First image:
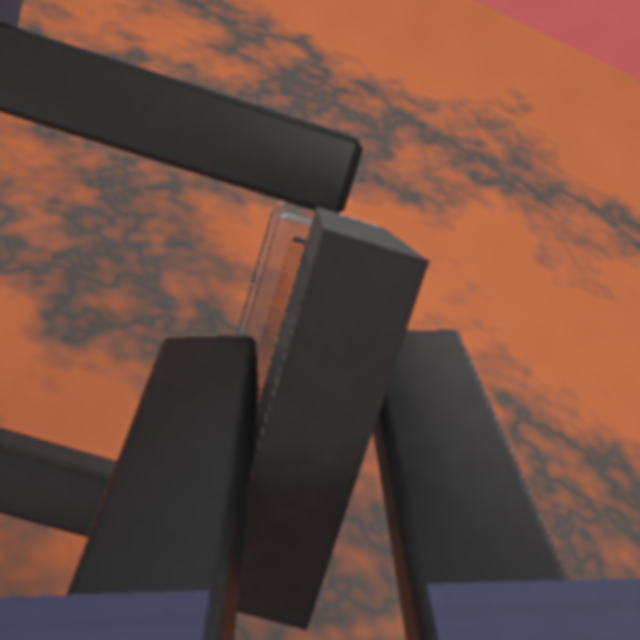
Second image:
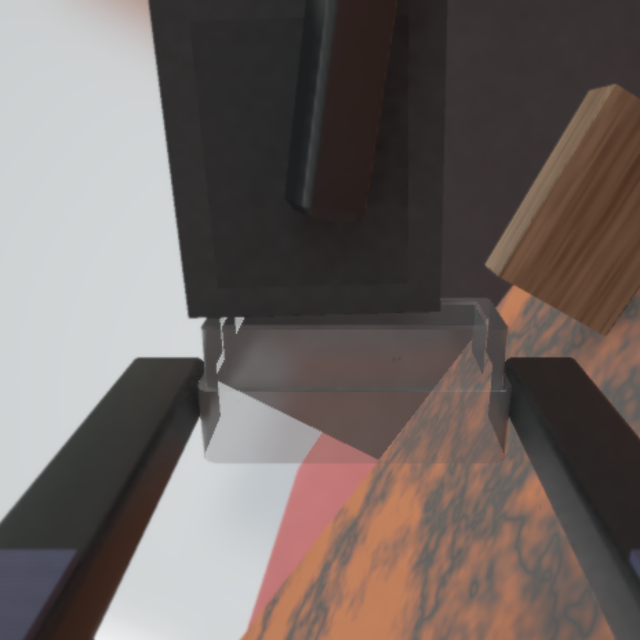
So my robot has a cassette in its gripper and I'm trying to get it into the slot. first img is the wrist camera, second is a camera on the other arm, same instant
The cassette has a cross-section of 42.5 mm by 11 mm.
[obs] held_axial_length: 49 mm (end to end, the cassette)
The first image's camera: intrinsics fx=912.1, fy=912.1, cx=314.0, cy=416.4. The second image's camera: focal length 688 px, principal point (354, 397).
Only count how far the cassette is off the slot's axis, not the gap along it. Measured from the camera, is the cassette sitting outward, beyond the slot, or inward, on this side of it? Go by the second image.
Outward
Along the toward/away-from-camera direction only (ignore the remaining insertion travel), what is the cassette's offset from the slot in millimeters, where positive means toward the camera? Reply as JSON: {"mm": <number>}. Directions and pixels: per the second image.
{"mm": -1.4}
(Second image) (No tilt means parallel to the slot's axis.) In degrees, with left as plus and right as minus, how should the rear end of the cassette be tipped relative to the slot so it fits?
-2°
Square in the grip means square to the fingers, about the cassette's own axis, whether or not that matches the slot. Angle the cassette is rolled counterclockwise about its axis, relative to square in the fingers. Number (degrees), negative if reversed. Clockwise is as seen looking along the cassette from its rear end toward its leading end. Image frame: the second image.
-18
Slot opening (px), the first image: (290, 387)
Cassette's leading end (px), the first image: (310, 350)
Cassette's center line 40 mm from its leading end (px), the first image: (313, 418)
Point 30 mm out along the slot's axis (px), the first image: (283, 447)
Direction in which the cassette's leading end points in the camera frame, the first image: [-0.01, -0.26, 0.96]
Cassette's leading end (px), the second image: (315, 306)
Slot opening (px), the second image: (354, 312)
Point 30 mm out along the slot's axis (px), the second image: (354, 128)
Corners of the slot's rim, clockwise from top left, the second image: (233, 302), (475, 302), (487, 323), (221, 323)
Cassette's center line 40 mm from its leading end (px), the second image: (302, 52)
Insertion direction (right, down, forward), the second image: [0.00, 0.91, 0.41]
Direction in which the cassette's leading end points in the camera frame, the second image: [0.03, 0.92, 0.39]
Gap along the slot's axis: 0.8 mm
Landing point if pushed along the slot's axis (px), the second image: (315, 310)
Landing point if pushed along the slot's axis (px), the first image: (310, 349)
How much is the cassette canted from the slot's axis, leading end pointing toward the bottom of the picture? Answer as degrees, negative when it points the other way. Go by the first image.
+1
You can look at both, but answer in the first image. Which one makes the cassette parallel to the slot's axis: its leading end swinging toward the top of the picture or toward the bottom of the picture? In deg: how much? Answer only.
Up, 1°
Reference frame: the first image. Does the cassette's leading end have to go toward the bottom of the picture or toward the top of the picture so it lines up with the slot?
Down
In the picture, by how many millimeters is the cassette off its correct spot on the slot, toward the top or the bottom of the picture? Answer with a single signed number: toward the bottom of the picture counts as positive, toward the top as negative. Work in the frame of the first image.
-6.2 mm
